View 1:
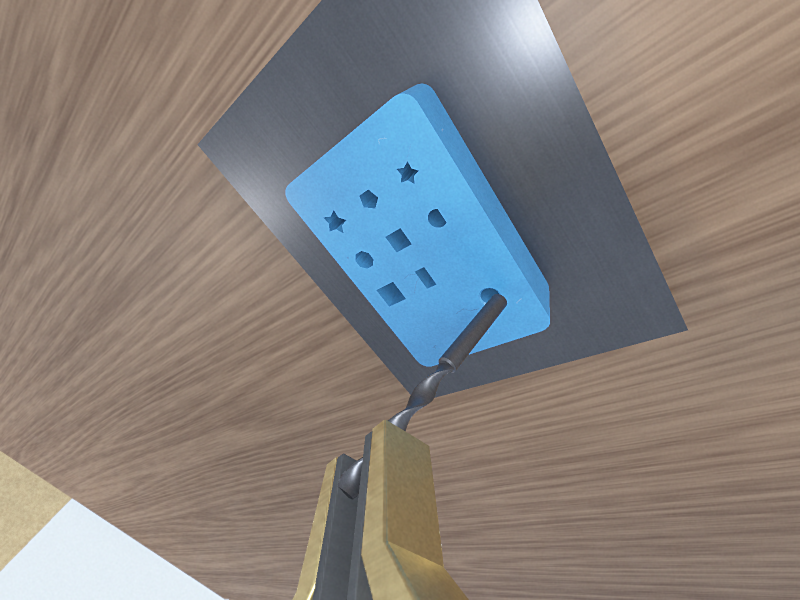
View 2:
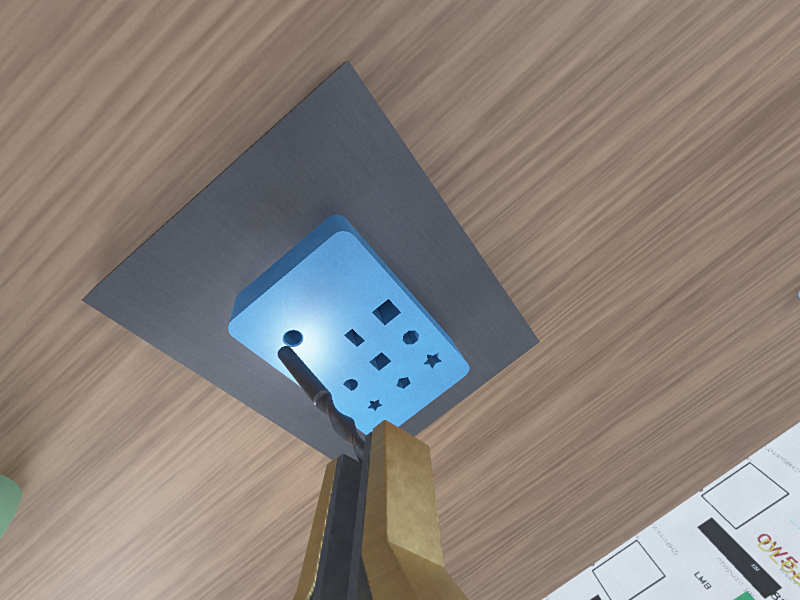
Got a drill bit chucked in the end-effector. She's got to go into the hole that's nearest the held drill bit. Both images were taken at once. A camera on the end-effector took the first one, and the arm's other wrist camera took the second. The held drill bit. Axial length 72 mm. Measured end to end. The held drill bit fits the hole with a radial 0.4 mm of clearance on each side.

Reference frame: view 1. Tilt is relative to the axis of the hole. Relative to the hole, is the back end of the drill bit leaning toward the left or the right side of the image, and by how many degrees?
Toward the left side, 20 degrees

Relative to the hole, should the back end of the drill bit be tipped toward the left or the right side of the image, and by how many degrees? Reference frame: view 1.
Toward the right side, 20 degrees

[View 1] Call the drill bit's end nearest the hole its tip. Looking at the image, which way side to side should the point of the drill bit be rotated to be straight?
Left

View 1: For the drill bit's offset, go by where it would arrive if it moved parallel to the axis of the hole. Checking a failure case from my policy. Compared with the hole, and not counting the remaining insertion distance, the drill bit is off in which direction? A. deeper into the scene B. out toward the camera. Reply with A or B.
B

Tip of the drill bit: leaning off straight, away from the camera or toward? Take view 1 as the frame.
Toward

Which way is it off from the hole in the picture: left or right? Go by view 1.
Right
